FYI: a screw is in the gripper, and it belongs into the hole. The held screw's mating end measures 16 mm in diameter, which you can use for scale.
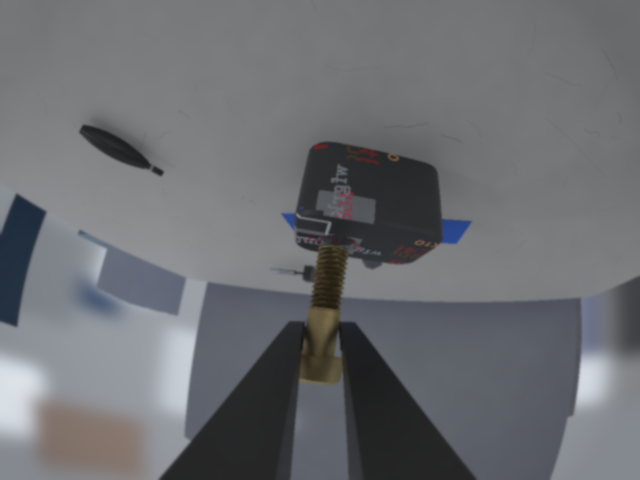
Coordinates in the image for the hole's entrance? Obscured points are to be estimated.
(337, 243)
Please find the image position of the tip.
(333, 249)
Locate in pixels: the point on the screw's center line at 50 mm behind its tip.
(318, 349)
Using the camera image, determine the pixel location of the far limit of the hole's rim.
(336, 248)
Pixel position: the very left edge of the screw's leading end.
(319, 247)
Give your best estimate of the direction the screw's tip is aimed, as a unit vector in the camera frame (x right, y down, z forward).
[0.15, -0.92, 0.35]
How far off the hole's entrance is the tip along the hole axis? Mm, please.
3 mm
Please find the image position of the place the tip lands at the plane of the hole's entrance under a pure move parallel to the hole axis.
(334, 243)
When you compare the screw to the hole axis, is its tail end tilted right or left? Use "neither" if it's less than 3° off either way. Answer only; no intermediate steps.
neither
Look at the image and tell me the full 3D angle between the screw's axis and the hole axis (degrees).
1°
